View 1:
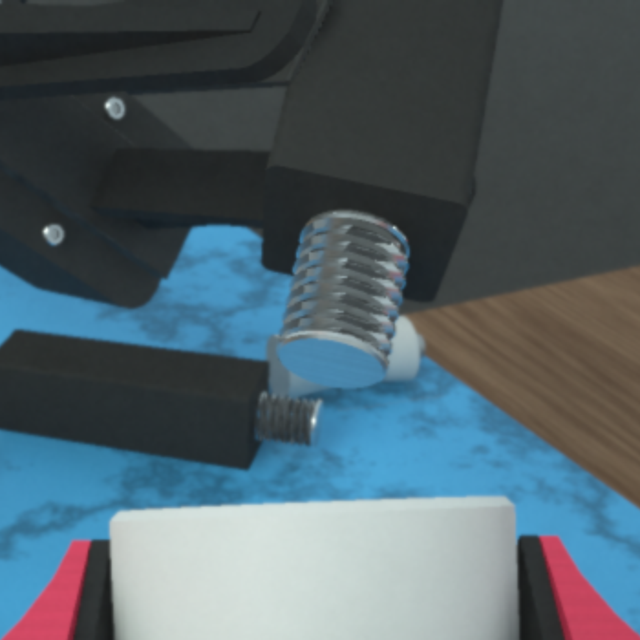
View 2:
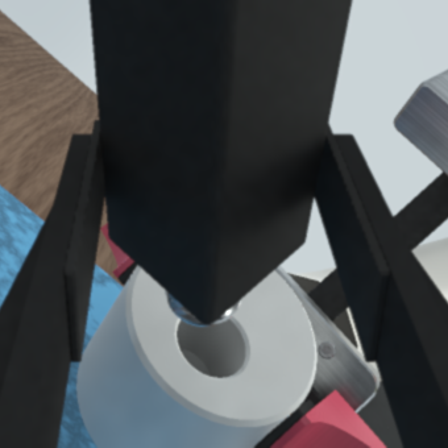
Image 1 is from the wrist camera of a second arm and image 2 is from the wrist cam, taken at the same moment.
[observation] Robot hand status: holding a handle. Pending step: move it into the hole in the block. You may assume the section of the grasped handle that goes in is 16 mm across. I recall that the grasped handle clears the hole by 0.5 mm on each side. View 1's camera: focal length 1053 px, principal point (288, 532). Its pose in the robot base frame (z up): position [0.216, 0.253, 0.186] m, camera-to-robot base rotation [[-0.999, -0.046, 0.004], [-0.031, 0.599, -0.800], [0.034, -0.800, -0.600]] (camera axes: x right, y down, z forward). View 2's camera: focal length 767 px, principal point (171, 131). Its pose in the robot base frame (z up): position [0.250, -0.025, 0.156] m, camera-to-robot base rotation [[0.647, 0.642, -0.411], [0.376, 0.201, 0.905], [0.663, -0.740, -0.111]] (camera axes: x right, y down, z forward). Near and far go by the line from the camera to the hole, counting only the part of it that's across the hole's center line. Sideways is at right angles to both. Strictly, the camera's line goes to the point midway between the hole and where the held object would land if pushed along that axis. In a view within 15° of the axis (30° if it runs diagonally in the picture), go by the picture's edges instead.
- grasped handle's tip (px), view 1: (330, 364)
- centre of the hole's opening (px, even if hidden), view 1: (295, 505)
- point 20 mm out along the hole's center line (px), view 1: (289, 348)
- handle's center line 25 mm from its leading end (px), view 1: (363, 206)
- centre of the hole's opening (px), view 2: (213, 340)
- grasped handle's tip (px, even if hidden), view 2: (203, 294)
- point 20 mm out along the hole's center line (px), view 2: (252, 293)
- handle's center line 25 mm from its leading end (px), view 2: (207, 217)
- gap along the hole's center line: 19.0 mm
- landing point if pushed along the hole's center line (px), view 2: (169, 339)
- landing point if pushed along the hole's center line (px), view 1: (336, 504)
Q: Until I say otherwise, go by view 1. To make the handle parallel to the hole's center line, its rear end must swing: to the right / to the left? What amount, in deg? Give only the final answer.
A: 13 degrees left
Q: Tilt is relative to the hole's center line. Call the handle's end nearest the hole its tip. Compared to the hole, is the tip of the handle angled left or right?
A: Left.
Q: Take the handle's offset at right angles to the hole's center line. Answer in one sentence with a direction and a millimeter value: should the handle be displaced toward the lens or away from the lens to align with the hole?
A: It should be displaced 9.4 mm toward the lens.
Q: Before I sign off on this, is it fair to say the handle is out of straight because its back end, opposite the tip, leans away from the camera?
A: Yes
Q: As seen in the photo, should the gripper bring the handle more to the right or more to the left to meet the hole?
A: It should bring it more to the left.
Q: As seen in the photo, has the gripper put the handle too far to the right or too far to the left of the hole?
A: It has put it too far to the right.
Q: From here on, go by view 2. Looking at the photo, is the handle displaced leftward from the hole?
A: Yes
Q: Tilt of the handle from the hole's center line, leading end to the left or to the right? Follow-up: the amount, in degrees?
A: 17 degrees right
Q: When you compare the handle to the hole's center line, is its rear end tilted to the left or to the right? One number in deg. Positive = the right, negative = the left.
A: -17
